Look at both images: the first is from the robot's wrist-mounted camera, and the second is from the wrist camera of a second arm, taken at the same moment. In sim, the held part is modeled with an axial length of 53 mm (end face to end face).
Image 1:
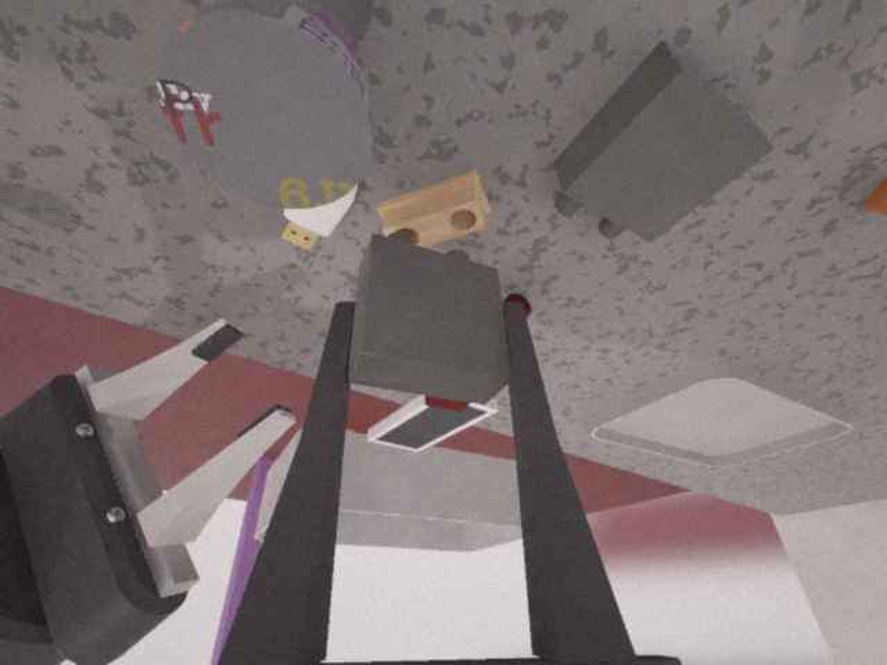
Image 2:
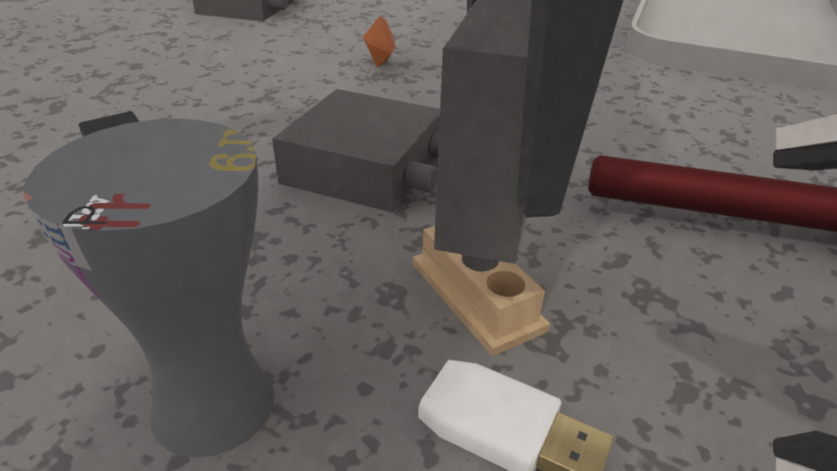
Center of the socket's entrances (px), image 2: [480, 258]
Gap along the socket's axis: 9.3 mm
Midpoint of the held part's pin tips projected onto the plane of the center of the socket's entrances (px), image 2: [484, 263]
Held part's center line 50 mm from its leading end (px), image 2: [509, 31]

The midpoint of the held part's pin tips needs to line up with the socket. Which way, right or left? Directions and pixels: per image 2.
Left

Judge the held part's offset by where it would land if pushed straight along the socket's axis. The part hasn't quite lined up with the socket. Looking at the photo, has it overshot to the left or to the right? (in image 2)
It has overshot to the right.
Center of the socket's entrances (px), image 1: [434, 229]
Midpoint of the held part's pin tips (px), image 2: [488, 234]
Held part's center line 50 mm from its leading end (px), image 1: [430, 372]
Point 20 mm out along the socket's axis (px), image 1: [434, 269]

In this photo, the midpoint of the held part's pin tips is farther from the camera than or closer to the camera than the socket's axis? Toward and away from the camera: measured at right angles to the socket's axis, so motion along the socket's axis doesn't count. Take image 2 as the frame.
Closer

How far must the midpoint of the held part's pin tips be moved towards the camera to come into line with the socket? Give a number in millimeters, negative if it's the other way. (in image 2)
-2.0
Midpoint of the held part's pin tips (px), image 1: [428, 248]

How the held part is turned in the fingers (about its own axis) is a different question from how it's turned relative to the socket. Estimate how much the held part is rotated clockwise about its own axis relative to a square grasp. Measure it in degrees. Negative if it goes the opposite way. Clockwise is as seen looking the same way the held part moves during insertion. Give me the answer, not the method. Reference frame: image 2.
21.8
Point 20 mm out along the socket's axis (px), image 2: [487, 193]

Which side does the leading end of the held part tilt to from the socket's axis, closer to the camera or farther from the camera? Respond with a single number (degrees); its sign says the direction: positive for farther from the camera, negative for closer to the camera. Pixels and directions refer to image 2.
-0.7

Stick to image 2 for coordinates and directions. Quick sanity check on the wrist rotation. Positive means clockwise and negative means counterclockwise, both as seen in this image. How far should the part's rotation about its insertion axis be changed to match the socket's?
-44.5°

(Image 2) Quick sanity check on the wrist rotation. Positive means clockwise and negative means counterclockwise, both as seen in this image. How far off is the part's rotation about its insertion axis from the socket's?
44.5°
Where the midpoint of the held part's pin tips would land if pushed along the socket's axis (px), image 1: [428, 230]

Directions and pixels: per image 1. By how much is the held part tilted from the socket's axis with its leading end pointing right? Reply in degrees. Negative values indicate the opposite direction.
-0.7
